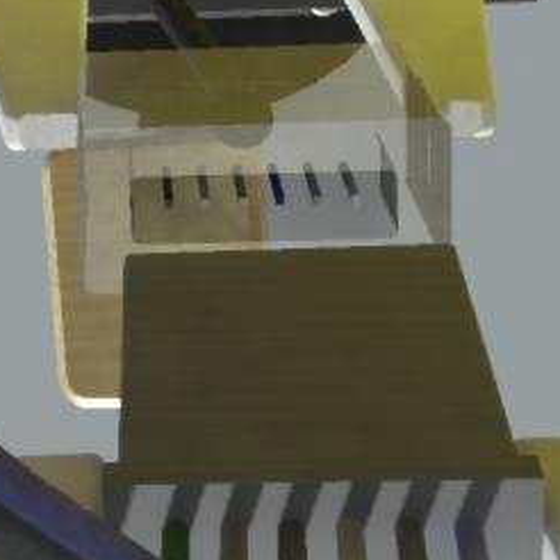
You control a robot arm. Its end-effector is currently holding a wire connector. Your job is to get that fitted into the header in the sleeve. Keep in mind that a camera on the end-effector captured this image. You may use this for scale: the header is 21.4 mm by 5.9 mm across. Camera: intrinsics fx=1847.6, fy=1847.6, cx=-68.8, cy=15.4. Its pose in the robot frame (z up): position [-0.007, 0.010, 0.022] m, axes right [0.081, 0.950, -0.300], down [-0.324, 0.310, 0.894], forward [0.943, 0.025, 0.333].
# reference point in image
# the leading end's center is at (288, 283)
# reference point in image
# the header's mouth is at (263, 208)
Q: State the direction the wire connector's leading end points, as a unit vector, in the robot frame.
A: [1.00, 0.01, -0.07]

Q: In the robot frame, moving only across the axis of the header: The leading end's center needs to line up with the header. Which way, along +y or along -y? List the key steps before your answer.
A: Move right ≈ -0.5 mm, along [0.01, 0.84, -0.55]
Move to the far side ≈ 5.5 mm, along [-0.08, 0.55, 0.83]
y: -0.5 × 0.84 + 5.5 × 0.55 = 2.6 mm
So: +y

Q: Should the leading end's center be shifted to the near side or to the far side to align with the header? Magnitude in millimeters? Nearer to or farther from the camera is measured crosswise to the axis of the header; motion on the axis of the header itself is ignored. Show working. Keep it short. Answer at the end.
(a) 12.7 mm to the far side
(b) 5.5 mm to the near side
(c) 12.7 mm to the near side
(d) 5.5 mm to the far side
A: Leading end at (288, 283), header at (263, 208)
Gap along the axis ≈ 29.3 mm
Pushed straight in, it lands at (253, 143)
Its miss has a component of 65.5 px to the near side
Scale that way ≈ 11.82 px/mm
Offset = 65.5 / 11.82 = 5.5 mm
So: d

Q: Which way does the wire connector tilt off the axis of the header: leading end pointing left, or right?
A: right

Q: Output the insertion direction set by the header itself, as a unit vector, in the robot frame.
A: [1.00, 0.04, 0.08]

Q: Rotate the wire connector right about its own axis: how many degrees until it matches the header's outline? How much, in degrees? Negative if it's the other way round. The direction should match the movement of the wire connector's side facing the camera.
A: 1

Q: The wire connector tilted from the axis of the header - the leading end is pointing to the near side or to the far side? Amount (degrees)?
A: near side, 8°

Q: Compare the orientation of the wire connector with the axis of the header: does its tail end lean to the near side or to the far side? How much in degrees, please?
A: far side, 8°

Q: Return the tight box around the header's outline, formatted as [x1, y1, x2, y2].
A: [129, 169, 398, 245]

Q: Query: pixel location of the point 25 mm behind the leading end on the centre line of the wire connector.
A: (320, 529)

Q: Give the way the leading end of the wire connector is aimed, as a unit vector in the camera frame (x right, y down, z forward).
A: [0.11, -0.38, 0.92]

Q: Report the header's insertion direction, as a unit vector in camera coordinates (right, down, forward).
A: [0.09, -0.24, 0.97]

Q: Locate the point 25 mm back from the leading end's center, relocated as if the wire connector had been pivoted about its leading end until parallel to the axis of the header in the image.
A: (334, 468)
